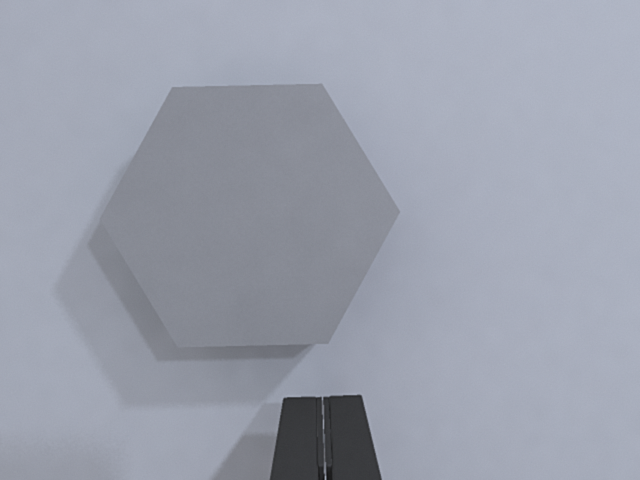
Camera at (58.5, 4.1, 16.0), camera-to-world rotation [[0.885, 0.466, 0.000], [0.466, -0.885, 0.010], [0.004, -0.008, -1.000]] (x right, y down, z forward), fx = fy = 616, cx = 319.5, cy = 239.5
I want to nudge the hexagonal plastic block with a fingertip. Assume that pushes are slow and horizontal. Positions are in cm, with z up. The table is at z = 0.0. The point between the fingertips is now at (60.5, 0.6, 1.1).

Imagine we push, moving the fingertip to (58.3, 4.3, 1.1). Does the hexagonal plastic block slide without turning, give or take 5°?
No.

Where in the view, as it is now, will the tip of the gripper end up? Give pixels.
(314, 237)

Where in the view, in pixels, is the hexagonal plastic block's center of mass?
(254, 217)

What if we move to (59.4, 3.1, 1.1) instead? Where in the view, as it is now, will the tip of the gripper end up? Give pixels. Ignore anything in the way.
(331, 298)

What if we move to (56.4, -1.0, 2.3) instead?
(126, 403)

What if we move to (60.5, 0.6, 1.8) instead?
(323, 421)

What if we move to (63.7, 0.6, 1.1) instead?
(439, 475)

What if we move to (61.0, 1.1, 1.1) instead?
(349, 405)
